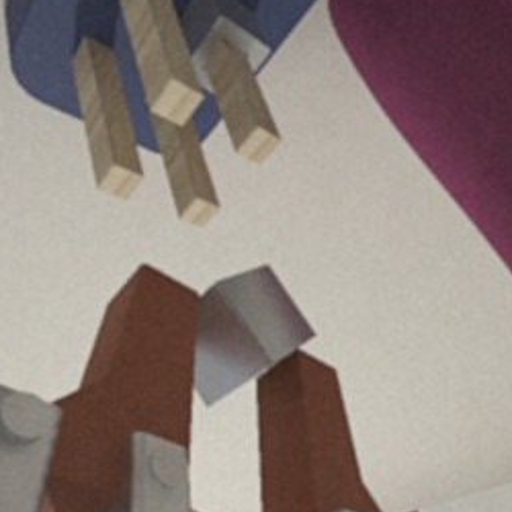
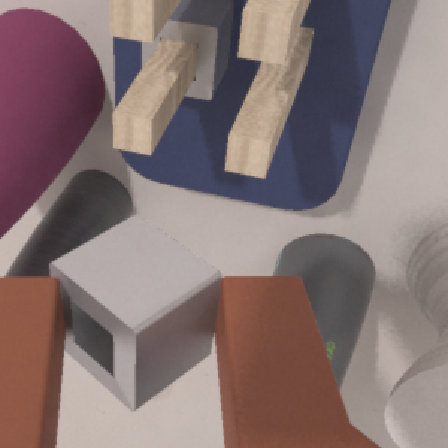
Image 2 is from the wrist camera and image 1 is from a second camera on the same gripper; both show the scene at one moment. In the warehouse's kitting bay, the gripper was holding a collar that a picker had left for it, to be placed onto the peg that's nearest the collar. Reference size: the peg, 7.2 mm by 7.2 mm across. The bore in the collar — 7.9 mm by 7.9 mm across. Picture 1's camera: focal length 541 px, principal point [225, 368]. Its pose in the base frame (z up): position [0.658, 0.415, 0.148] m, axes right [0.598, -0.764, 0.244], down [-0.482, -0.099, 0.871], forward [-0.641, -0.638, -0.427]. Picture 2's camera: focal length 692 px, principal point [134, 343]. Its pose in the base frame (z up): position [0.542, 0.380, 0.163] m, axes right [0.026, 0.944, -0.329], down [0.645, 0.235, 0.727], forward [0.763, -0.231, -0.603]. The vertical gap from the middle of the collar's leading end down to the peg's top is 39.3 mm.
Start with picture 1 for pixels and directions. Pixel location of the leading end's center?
[213, 297]

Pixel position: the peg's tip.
[177, 103]

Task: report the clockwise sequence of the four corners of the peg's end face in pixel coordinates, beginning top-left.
[172, 78], [204, 96], [182, 126], [150, 110]

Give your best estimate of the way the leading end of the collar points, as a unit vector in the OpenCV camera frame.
[-0.55, -0.83, 0.05]

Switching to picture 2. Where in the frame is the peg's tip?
[247, 157]

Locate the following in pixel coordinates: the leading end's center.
[174, 285]

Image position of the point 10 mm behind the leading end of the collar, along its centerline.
[118, 322]

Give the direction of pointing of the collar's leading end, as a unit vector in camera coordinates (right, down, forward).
[0.74, -0.51, 0.45]

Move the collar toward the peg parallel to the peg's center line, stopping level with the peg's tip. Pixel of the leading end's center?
[244, 125]

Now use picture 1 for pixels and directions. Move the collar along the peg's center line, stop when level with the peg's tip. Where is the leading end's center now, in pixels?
[165, 130]

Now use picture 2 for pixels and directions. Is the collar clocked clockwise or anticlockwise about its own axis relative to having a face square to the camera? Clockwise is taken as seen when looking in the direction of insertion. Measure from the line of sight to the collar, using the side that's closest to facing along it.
anticlockwise

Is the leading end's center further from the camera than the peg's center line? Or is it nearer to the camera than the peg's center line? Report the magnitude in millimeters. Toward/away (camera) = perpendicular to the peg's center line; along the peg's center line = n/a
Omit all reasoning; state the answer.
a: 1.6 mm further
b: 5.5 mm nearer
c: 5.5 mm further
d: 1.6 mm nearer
b

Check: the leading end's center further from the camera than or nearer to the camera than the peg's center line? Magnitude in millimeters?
nearer, 5.5 mm

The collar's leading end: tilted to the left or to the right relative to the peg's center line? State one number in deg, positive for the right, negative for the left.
27.8

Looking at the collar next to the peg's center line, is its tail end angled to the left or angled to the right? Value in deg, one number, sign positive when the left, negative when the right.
27.8
